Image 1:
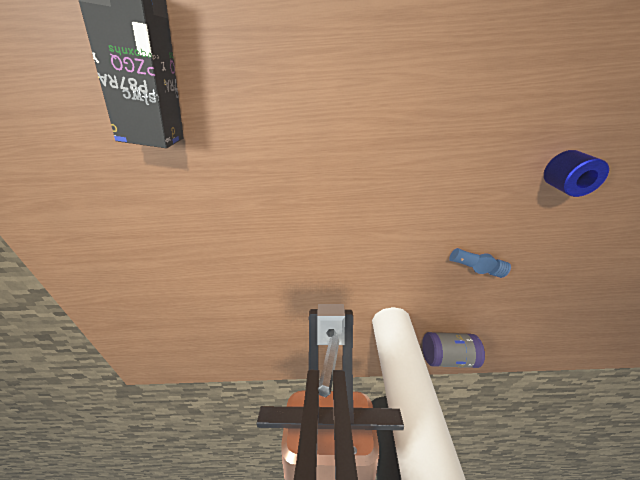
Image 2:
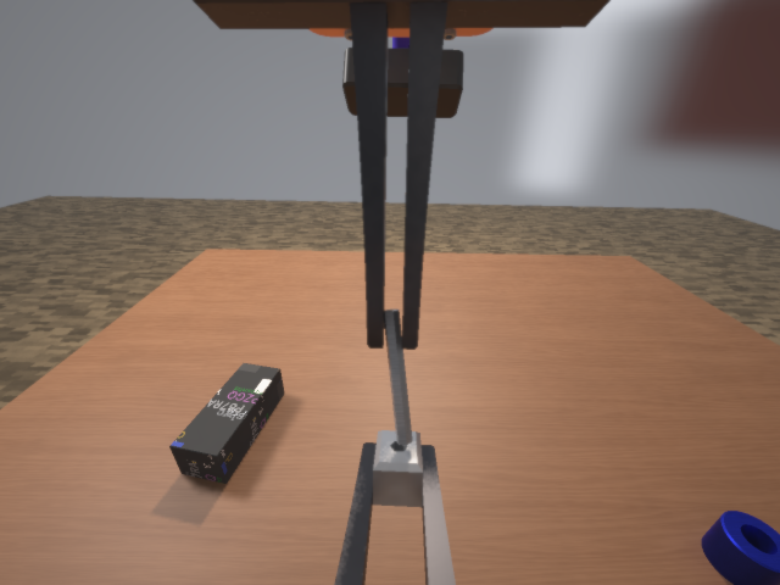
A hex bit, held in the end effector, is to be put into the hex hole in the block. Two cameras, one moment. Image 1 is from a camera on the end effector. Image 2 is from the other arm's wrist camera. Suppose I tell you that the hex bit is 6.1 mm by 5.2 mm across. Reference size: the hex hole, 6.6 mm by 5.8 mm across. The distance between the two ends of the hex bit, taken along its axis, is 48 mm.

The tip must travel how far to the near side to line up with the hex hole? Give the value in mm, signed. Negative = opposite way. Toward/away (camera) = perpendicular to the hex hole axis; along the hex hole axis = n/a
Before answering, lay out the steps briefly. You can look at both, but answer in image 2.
Image 2: tip at (404, 442), hex hole at (399, 446)
Image 1: tip at (334, 339), hex hole at (331, 333)
Let g be the gap along the axis, d the offset away from image 2's camera, and s the offset to the right in image 2
s ≈ 2.0 mm
In image 2 it looks 1.4 mm out along the axis: 0.79 g + 0.61 d - 0.01 s = 1.4
In image 1 it looks 3.9 mm out along the axis: 0.6 g - 0.8 d + 0.03 s = 3.9
Solving: g = 3.5 mm, d = -2.2 mm
Final answer: -2.2
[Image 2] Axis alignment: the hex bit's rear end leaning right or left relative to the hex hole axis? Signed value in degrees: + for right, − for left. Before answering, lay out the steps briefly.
Tip at (404, 442)
30 mm back along its center line: (396, 359)
If it were straight, that would be at (406, 364)
The difference has a component of 11.1 px left
At about 2.88 px/mm, that's 11.1 / 2.88 = 3.9 mm
Its rear end leans asin(3.9 / 30) = 7° that way, so its tip points right
Final answer: -7
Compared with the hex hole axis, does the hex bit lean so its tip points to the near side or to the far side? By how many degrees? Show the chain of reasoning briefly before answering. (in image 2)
If it were straight, the hex bit would be seen about 53° from end-on
It's seen about 64° from end-on
Its rear end leans 64 - 53 = 11° to the far side, so its tip points to the near side
Final answer: 11 degrees to the near side
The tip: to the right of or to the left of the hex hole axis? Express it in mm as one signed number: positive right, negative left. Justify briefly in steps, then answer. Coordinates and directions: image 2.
Tip at (404, 442), hex hole at (399, 446)
Gap along the axis ≈ 3.5 mm
Pushed straight in, it lands at (404, 450)
Its miss has a component of 5.5 px right
Scale that way ≈ 2.75 px/mm
Offset = 5.5 / 2.75 = 2.0 mm
Final answer: 2.0
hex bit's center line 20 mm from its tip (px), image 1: (330, 357)
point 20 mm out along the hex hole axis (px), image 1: (331, 356)
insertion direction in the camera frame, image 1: [0.02, -0.31, 0.95]
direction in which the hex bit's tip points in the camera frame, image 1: [0.15, -0.12, 0.98]
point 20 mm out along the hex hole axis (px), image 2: (400, 396)
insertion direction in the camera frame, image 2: [-0.02, 0.98, 0.22]
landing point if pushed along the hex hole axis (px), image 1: (334, 336)
